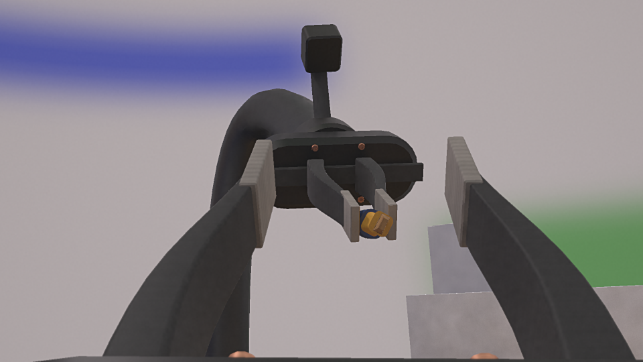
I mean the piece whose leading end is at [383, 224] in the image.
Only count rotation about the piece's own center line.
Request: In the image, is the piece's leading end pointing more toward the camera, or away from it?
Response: toward
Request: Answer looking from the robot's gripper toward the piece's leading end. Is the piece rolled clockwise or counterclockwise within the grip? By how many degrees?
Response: 31° counterclockwise
